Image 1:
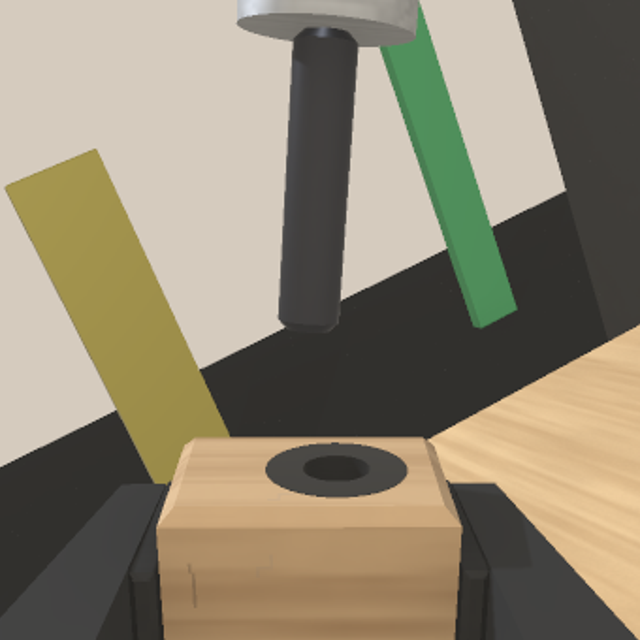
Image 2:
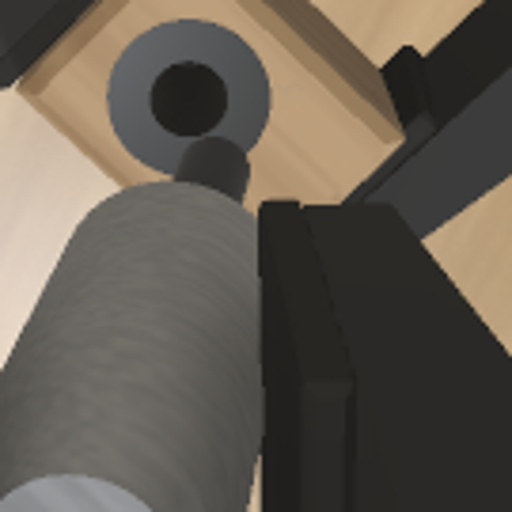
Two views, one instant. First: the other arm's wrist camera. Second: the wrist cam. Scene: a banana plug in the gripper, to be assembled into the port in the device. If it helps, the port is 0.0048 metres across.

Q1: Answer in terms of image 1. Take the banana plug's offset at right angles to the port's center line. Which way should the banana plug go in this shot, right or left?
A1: It should go right.
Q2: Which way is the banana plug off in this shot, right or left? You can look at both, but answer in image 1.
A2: It's off to the left.
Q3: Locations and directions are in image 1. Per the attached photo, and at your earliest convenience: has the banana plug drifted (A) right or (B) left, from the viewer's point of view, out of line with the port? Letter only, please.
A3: B
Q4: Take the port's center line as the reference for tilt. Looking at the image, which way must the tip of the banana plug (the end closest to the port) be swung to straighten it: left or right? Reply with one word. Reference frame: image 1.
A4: right
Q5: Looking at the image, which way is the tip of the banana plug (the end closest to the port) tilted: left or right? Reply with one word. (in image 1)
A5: left
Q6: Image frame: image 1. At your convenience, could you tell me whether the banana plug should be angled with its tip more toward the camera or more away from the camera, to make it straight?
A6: Away
